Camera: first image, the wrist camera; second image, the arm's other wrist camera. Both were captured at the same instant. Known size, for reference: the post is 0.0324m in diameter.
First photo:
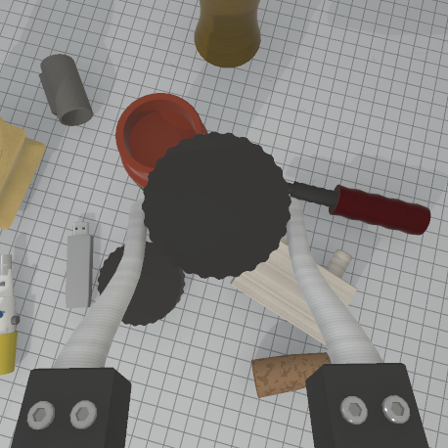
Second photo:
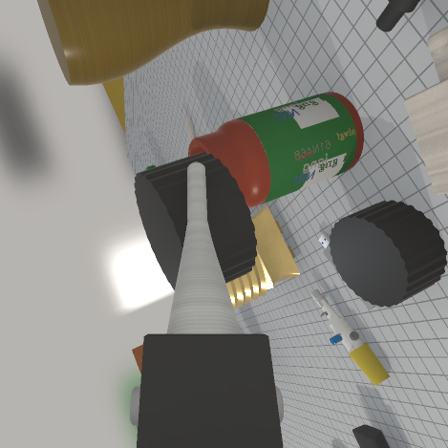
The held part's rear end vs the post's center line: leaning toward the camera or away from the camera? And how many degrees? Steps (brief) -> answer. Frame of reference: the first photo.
If it were straight, the held part would be seen about 9° from end-on
It's seen about 7° from end-on
Its rear end leans 9 - 7 = 2° toward the camera, so its leading end points away from the camera
Answer: Toward, 2°
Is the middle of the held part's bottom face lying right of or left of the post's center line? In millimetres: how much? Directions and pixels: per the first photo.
Right, 10.0 mm
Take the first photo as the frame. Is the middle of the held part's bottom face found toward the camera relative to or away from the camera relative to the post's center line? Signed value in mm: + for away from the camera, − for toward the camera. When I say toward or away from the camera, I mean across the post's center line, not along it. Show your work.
The first photo: leading end at (215,213), post at (159,133)
The second photo: leading end at (219,214), post at (204,177)
Let g be the gap along the axis, d the offset away from the first photo's camera, and s the offset to the right in the first photo
s ≈ 10.0 mm
In the first photo it looks -29.4 mm out along the axis: 0.39 g + 0.92 d - 0.09 s = -29.4
In the second photo it looks -0.8 mm out along the axis: 0.94 g + 0.29 d - 0.2 s = -0.8
Solving: g = 12.5 mm, d = -36.3 mm
Answer: -36.3
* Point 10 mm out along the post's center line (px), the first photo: (154,122)
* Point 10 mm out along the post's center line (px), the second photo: (182,184)
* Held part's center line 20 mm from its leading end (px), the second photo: (160,238)
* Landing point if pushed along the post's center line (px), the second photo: (254,201)
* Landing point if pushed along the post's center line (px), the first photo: (215,218)
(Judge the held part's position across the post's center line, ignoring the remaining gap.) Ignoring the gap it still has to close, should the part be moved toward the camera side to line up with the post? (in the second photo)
No
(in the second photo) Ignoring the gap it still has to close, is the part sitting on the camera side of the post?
Yes
